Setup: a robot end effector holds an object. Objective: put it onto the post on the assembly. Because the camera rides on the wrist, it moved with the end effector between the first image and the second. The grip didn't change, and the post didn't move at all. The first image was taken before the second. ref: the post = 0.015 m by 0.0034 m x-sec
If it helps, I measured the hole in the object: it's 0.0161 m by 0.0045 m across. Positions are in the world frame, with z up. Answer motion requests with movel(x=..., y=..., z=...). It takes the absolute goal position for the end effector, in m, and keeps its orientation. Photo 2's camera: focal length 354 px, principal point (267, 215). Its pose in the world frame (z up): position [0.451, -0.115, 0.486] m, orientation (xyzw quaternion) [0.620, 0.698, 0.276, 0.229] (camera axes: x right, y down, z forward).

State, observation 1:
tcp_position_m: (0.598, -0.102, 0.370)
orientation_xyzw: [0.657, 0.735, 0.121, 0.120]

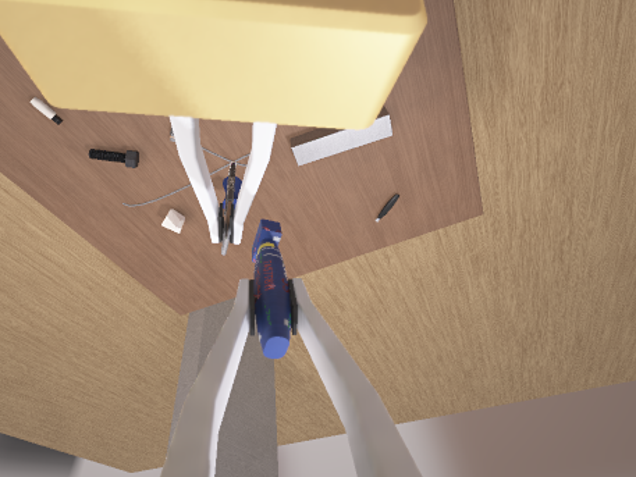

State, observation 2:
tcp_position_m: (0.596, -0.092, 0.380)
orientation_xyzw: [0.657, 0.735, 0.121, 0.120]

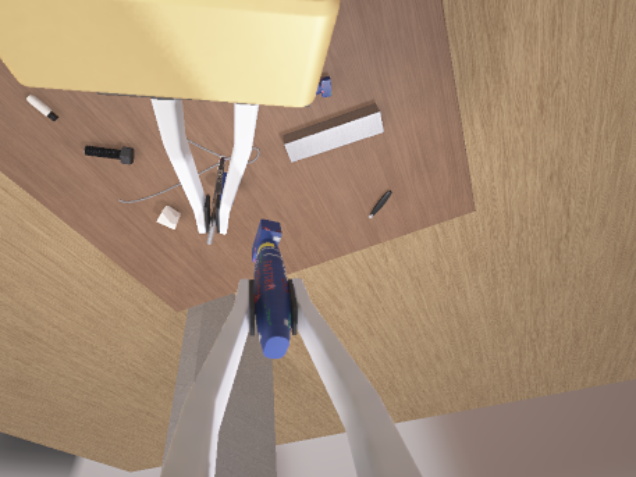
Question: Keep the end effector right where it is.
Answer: movel(x=0.596, y=-0.092, z=0.380)

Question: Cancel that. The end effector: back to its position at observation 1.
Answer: movel(x=0.598, y=-0.102, z=0.370)
